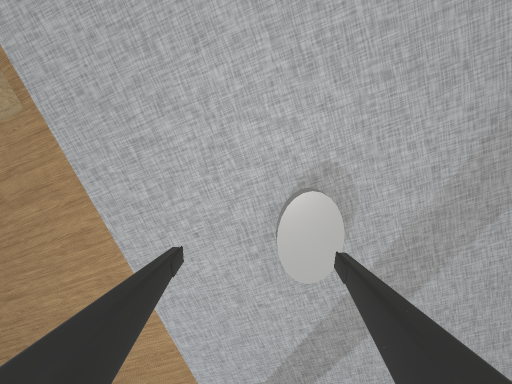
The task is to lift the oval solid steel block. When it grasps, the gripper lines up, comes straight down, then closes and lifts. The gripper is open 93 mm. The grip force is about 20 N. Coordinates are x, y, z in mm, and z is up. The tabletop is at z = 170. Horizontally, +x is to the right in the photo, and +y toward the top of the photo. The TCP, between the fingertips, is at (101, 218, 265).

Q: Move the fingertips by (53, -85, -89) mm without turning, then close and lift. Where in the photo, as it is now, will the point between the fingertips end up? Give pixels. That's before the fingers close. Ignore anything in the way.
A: (305, 278)

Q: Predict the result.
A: It slips out as the fingers close.
